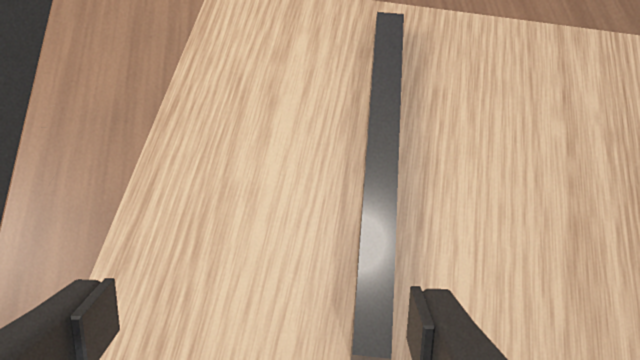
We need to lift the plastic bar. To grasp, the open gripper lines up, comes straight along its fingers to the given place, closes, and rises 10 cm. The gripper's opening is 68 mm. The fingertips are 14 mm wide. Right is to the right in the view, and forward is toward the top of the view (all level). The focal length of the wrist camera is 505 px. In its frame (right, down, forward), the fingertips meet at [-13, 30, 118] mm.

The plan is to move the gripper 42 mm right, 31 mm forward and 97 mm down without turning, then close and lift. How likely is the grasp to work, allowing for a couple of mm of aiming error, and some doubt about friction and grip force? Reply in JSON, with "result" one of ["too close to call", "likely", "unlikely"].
{"result": "too close to call"}
